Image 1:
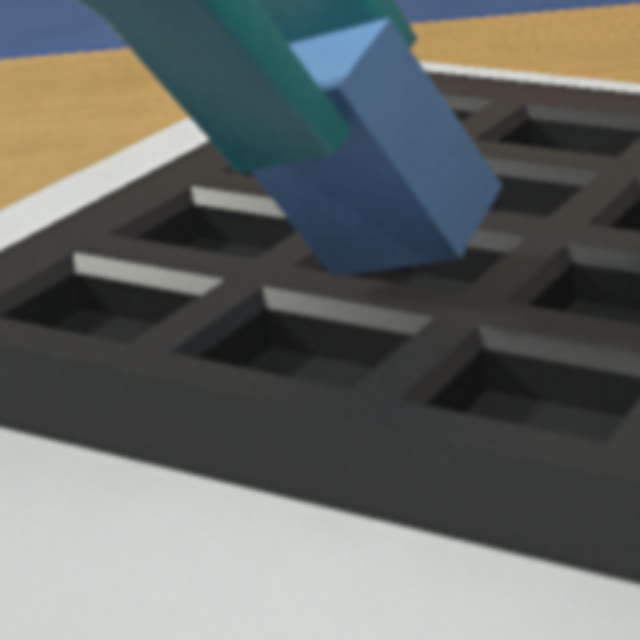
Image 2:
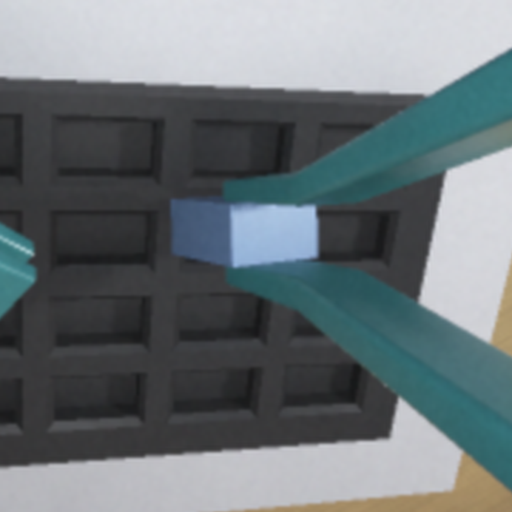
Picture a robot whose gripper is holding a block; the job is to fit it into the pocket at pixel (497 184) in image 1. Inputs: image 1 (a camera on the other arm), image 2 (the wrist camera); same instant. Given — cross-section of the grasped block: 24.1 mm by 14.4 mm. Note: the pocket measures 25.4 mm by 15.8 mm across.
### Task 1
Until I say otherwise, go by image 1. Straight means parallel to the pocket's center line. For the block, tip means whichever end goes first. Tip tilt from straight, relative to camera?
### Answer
8° away from the camera.

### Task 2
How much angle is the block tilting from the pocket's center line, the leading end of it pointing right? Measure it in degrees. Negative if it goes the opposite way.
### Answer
+26

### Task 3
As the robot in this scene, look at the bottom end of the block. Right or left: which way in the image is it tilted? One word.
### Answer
right

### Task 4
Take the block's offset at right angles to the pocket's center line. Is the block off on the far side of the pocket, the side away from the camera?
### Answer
No

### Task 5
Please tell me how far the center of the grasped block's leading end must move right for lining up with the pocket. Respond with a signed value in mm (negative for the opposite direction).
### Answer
+13

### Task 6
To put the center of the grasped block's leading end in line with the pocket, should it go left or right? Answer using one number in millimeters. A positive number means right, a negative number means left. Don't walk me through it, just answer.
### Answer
+13
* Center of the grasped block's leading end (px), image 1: (417, 231)
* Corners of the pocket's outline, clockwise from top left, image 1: (409, 193), (457, 158), (584, 175), (541, 212)
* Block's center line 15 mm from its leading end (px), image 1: (361, 154)
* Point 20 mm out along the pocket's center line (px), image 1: (489, 73)
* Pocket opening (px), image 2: (222, 321)
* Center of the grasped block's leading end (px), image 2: (211, 223)
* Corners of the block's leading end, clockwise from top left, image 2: (170, 199), (248, 194), (249, 246), (172, 254)
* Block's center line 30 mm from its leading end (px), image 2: (273, 231)
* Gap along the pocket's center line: 9 mm
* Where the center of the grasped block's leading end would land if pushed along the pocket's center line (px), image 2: (205, 209)
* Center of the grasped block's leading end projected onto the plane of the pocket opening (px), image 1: (422, 289)
